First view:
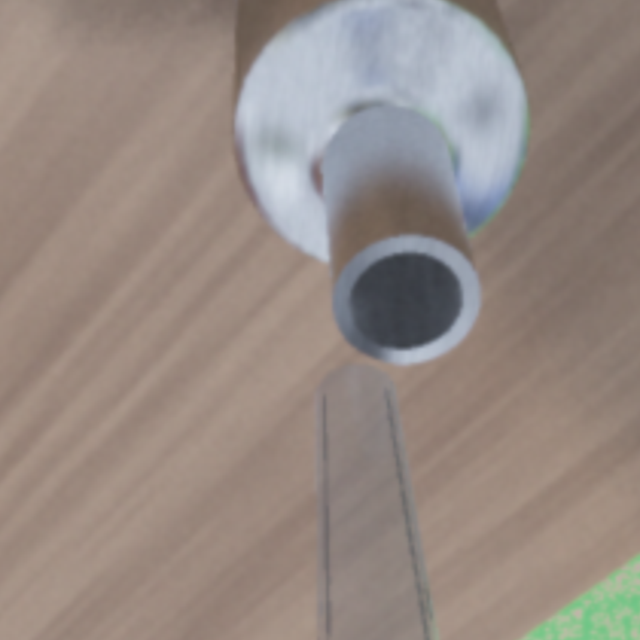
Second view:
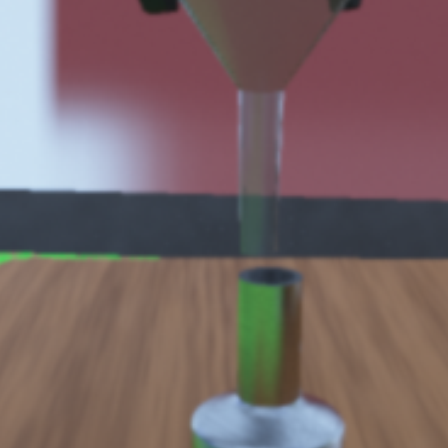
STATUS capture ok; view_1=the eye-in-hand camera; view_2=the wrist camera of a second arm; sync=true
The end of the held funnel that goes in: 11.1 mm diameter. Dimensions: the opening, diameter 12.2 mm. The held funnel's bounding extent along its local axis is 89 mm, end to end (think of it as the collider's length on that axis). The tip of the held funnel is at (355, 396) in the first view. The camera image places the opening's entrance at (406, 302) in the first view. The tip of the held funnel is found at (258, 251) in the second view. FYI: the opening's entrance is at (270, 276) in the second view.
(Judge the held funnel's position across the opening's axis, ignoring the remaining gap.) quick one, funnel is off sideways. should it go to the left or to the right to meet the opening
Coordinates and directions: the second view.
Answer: to the right
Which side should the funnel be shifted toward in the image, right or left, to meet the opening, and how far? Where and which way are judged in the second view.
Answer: Right, 3.2 mm
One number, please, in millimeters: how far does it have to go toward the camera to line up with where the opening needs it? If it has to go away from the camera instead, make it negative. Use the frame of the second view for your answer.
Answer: +10.9 mm
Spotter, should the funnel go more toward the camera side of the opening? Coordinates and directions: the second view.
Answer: Yes
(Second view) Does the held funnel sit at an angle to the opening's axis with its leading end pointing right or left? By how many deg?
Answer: 0°
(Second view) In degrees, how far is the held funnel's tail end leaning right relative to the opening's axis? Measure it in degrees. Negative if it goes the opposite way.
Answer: 0
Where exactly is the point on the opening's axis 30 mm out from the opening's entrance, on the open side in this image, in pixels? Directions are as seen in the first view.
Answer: (434, 489)
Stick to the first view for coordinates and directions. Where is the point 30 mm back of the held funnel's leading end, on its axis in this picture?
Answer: (373, 593)
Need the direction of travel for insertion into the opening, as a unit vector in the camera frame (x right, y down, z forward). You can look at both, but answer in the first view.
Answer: [-0.06, -0.71, 0.70]
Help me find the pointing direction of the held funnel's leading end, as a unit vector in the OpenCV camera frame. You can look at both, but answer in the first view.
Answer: [-0.06, -0.71, 0.70]
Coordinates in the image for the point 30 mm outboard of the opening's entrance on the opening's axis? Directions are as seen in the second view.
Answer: (273, 153)
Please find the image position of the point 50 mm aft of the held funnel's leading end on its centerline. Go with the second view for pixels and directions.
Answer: (261, 54)
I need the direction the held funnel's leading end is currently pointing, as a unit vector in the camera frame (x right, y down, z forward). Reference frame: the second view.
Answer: [-0.02, 0.99, 0.10]
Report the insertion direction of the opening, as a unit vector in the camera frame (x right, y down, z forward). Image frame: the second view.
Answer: [-0.02, 0.99, 0.10]
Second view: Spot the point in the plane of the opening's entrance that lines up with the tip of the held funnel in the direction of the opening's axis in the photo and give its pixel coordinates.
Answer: (258, 262)
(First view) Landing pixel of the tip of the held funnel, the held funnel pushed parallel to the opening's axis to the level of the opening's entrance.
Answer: (354, 380)
